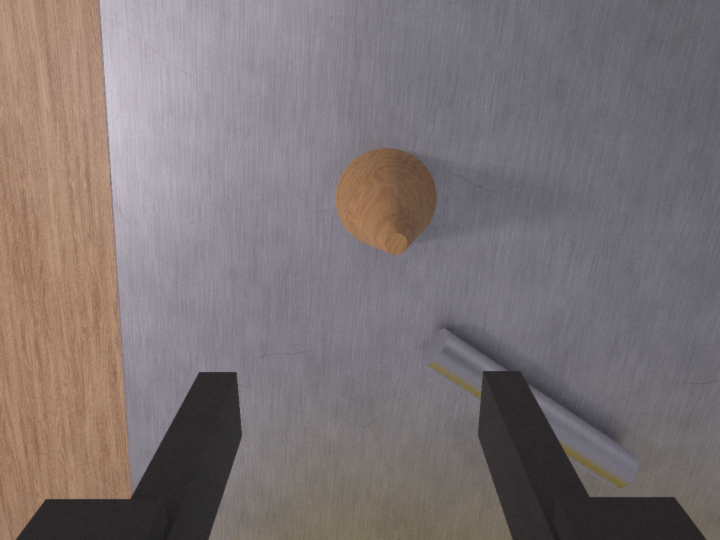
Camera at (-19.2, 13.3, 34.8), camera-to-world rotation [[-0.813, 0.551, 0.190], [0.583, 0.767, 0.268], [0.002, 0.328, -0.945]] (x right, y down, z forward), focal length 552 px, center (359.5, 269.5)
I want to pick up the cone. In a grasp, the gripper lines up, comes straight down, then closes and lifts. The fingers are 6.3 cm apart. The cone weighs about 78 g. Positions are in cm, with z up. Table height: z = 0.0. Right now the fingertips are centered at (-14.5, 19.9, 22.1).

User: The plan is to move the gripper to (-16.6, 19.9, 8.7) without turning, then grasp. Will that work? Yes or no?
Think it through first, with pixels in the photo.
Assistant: Open fingertips: (329, 226) and (459, 226)
Their height above the table: 8.7 cm
Way in: clear.
The fingers overlap it by 1.3 cm from their tips.
Width at the pads: 1.6 cm
Once gripped, the pads press on it about 15° from head-on.
Weight: about 78 g
Center of mass: (388, 209), 0.2 cm horizontally from the middle of where it's gripped
The pads can hold that.
Answer: Yes
